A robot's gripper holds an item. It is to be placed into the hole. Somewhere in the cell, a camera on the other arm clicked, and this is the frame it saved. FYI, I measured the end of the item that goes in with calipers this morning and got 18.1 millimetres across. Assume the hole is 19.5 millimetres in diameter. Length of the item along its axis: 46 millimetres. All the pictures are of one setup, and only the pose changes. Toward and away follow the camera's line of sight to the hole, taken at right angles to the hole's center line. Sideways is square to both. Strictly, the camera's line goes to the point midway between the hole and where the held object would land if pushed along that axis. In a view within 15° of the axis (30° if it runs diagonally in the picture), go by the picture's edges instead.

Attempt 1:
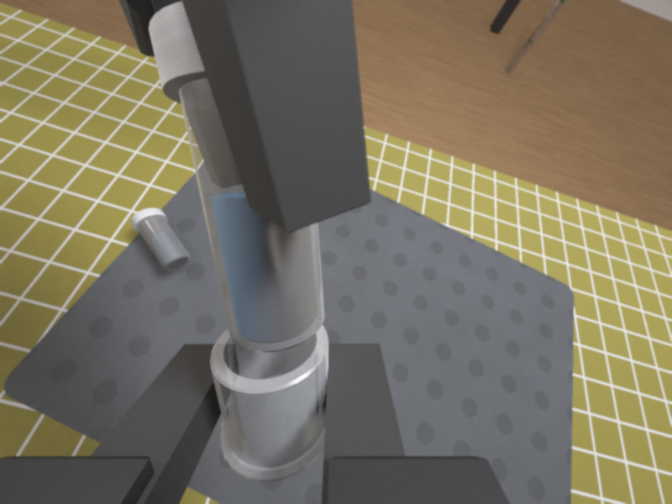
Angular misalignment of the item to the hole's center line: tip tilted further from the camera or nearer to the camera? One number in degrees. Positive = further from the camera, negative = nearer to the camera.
-5
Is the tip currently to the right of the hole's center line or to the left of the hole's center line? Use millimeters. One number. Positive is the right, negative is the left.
+2
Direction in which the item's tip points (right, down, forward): [0.05, 0.96, 0.29]

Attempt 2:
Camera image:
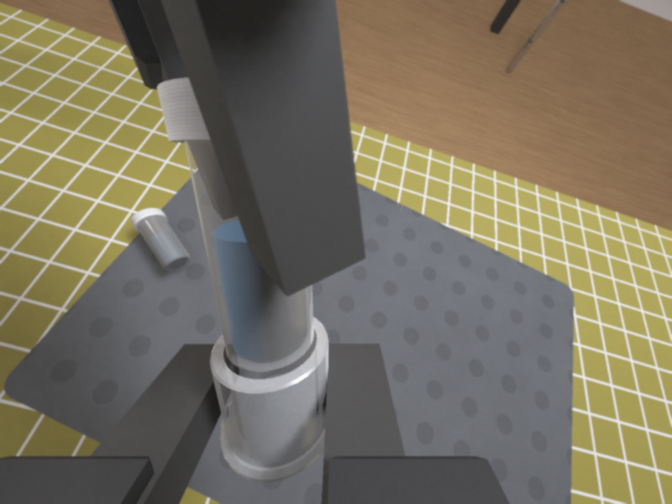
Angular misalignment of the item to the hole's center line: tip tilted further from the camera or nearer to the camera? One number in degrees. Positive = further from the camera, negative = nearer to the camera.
0
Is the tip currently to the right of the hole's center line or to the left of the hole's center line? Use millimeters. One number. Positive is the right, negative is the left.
0
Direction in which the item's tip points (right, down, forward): [0.00, 0.93, 0.36]

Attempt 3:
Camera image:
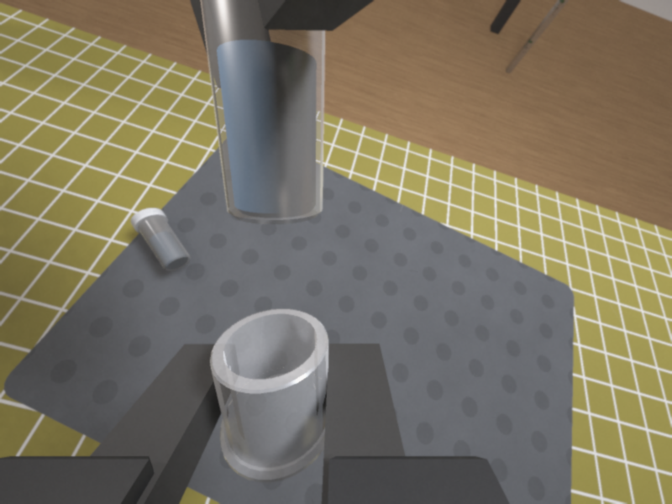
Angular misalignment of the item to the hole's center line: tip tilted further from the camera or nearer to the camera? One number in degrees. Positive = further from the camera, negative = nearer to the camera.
+1
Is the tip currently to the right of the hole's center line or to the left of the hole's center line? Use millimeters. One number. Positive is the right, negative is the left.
+4
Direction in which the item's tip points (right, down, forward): [-0.04, 0.93, 0.37]

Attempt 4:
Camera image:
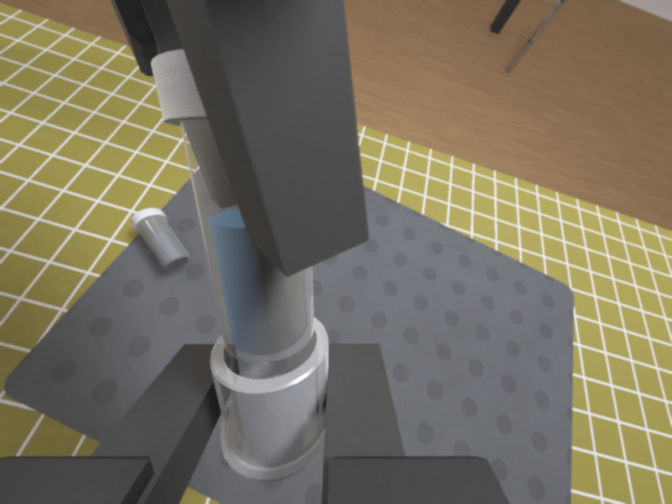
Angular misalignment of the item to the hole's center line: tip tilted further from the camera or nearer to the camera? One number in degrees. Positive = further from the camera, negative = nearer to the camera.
0
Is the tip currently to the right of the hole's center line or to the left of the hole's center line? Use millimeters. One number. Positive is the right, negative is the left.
0
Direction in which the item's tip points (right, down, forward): [0.00, 0.93, 0.36]

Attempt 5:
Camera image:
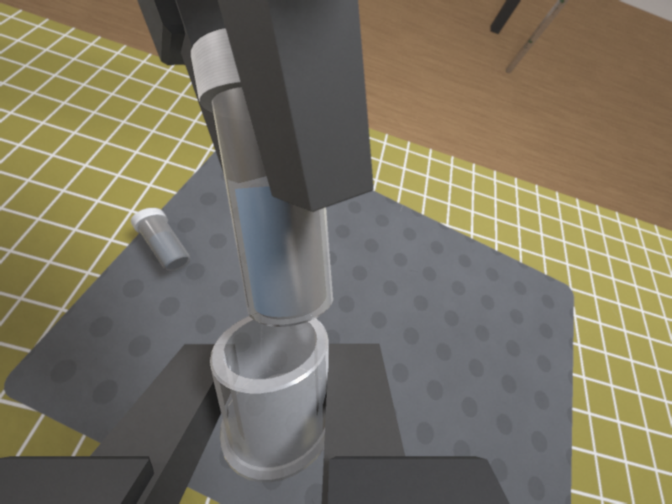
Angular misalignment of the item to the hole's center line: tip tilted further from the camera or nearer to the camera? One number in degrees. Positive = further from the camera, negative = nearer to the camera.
-8
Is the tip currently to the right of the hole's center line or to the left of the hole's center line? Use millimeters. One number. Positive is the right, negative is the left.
+5
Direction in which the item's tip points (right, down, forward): [0.07, 0.97, 0.24]

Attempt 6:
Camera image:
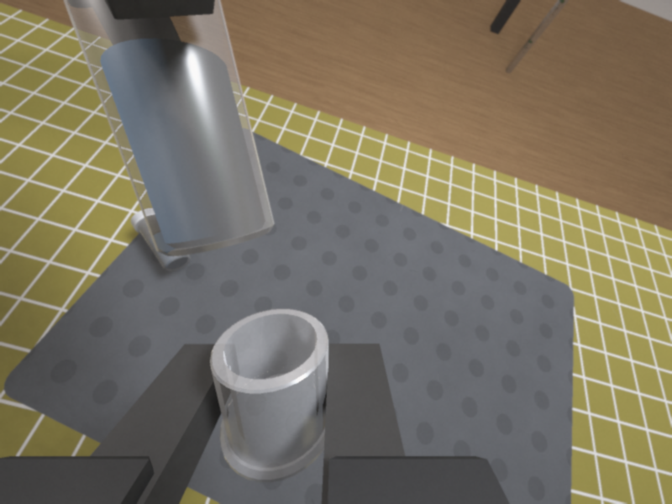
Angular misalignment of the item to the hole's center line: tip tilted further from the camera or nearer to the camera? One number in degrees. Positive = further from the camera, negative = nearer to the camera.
-10
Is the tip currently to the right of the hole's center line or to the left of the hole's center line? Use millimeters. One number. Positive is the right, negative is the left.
-6
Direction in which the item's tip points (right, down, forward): [0.18, 0.95, 0.24]

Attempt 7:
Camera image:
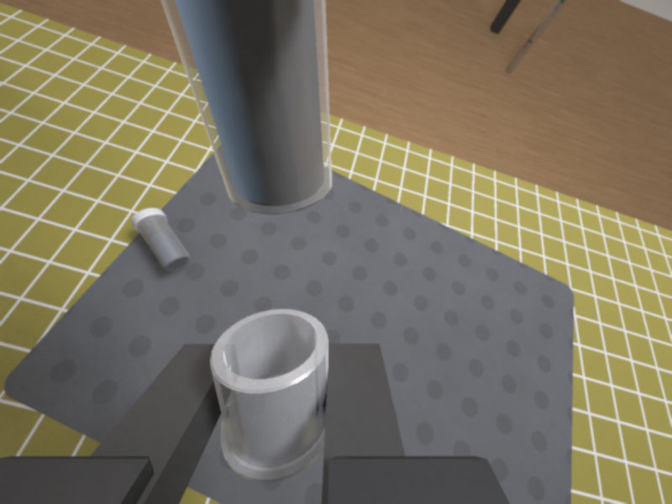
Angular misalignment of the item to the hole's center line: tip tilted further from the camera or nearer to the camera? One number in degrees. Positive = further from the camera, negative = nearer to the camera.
+19
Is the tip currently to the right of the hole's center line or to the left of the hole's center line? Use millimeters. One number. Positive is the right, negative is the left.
+5
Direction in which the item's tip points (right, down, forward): [0.02, 0.75, 0.66]

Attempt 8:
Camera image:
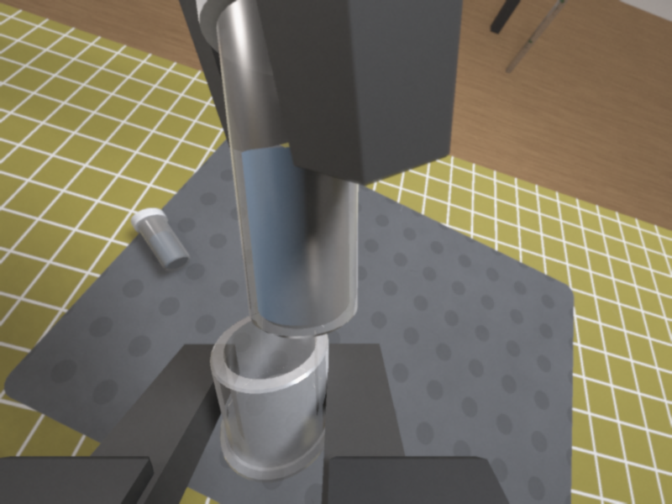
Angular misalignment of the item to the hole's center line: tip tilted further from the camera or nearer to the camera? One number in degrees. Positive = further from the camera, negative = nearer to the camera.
-7
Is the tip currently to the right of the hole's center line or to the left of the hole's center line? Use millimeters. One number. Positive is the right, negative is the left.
+7
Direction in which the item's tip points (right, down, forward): [0.02, 0.97, 0.25]
